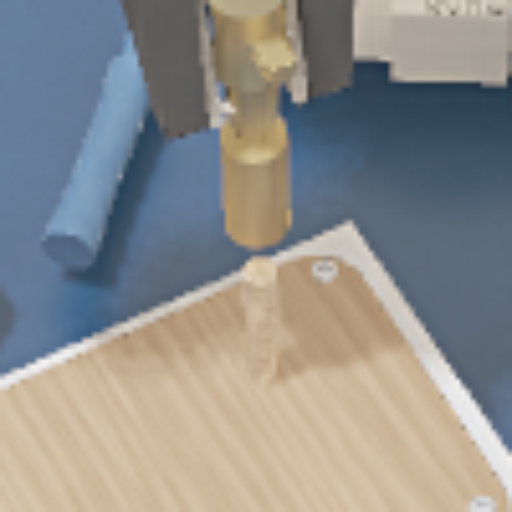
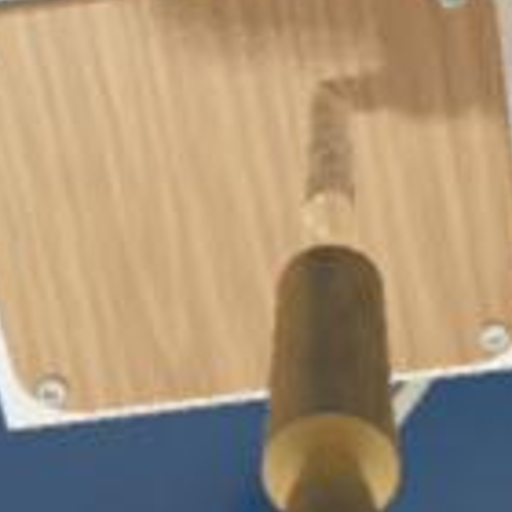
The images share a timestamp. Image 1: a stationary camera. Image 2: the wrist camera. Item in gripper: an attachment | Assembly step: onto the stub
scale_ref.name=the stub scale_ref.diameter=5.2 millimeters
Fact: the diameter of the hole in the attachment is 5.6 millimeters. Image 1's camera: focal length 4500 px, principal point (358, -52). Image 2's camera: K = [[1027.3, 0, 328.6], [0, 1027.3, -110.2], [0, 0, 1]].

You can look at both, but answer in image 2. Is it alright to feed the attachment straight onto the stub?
Yes. It's lined up and straight, so guide it straight on.
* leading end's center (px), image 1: (257, 222)
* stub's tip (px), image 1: (259, 271)
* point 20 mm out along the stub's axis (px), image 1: (256, 192)
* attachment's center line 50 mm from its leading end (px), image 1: (248, 11)
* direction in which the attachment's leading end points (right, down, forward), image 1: [0.01, 0.64, 0.77]
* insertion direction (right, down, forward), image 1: [0.01, 0.64, 0.77]
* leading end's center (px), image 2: (330, 289)
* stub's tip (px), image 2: (330, 214)
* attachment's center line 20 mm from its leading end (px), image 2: (330, 458)
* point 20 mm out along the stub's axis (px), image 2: (330, 343)
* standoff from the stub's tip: 12.6 mm
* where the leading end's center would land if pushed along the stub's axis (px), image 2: (330, 214)
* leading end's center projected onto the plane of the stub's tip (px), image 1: (259, 271)
